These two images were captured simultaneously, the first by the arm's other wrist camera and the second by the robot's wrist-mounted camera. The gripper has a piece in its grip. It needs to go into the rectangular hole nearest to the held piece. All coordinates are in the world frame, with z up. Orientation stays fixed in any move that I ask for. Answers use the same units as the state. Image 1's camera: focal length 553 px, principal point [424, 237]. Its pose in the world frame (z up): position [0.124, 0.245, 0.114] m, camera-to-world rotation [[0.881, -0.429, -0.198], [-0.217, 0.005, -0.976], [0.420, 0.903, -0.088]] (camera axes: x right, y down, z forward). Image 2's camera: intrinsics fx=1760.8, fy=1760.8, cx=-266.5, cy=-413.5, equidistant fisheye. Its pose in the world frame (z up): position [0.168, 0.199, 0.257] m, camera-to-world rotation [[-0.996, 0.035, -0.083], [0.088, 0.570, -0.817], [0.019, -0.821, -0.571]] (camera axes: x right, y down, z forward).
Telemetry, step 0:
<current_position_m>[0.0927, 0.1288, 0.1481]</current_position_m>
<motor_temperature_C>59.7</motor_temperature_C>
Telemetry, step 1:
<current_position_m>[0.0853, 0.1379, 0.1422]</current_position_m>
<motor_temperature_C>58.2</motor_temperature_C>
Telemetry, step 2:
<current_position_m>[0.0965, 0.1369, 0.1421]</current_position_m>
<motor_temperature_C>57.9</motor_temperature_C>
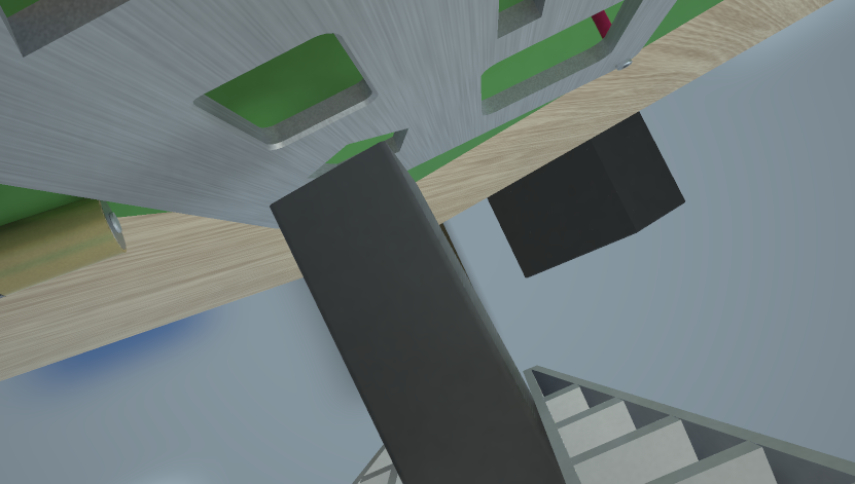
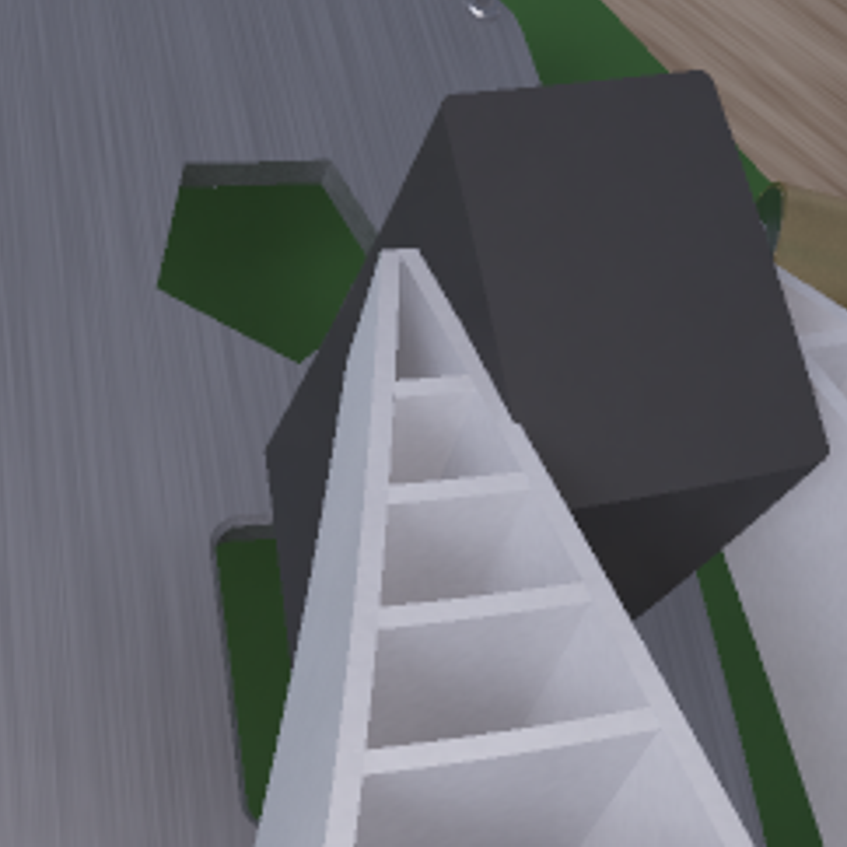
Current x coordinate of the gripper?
0.0965
